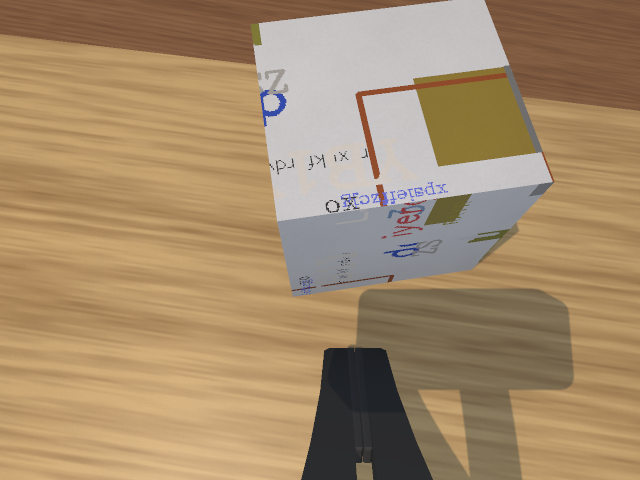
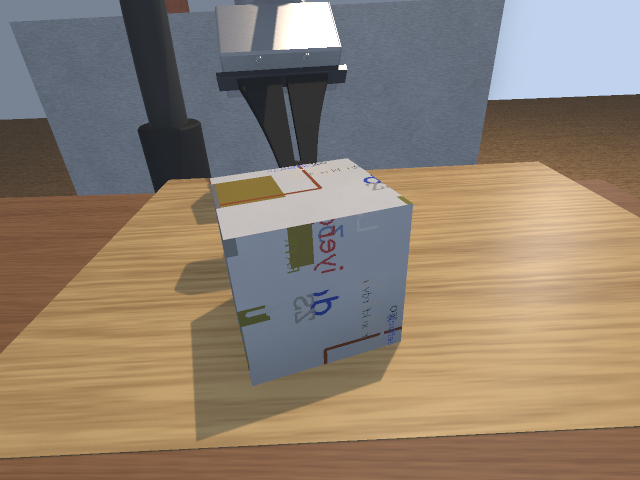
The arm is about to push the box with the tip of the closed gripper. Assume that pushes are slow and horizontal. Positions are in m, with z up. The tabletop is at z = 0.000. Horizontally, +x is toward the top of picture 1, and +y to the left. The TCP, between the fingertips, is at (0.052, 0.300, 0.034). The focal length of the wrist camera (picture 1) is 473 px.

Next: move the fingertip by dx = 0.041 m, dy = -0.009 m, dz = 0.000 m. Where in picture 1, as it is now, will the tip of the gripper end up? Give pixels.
(377, 224)

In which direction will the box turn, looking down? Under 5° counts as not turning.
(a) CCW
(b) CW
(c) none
c
